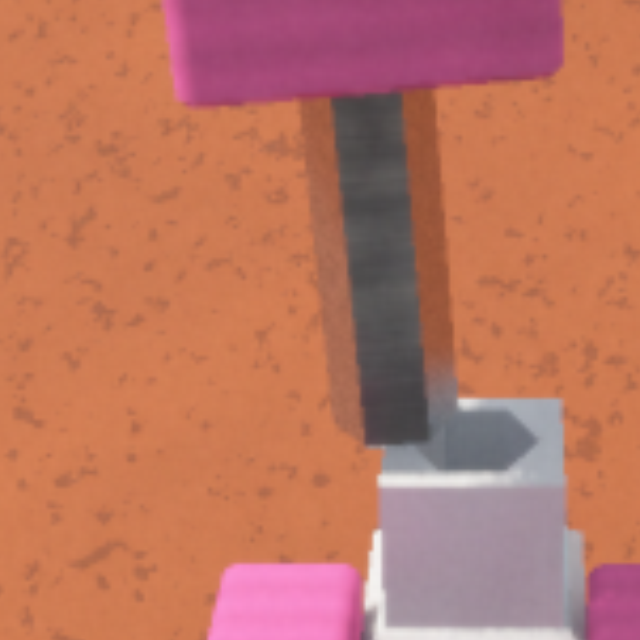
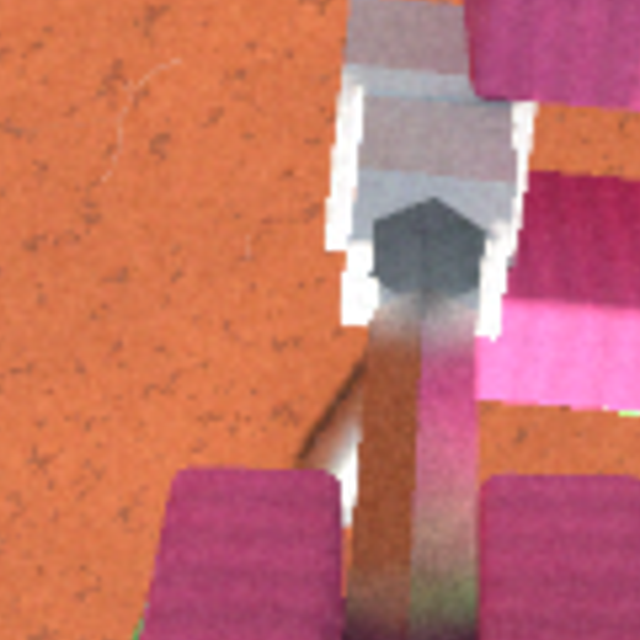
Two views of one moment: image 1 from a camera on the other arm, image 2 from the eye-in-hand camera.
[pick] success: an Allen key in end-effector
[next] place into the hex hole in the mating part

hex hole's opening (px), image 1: [474, 439]
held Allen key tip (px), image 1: [396, 421]
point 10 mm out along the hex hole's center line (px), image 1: [472, 295]
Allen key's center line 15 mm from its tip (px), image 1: [376, 196]
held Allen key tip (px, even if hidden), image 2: [424, 332]
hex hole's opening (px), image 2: [427, 254]
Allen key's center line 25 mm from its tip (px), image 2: [411, 615]
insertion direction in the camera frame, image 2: [0.02, -0.37, 0.93]
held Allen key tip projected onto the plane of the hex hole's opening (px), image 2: [424, 319]
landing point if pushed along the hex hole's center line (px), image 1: [397, 442]
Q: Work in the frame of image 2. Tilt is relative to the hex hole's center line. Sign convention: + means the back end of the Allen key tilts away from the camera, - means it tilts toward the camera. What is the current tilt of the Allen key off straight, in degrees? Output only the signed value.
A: +3.0
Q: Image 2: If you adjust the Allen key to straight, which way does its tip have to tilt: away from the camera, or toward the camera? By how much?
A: Away from the camera, 3.0 degrees
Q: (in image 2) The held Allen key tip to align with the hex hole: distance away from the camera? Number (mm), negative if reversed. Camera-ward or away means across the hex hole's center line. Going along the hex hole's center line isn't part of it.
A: -4.7
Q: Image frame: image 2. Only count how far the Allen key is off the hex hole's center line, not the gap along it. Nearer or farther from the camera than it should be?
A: farther
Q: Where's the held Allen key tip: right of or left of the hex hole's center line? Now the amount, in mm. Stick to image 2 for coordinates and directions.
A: left, 0.1 mm
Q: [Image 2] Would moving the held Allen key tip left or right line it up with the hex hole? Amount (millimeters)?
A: right, 0.1 mm
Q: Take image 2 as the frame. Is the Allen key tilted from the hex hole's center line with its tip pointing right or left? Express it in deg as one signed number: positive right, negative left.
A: 0.7
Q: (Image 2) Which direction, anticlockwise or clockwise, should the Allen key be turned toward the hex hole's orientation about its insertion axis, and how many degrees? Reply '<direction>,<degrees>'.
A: clockwise,6.0
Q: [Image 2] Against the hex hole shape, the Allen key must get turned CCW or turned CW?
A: CW
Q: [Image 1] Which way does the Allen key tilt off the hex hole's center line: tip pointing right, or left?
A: right
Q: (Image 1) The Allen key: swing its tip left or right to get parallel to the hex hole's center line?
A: left
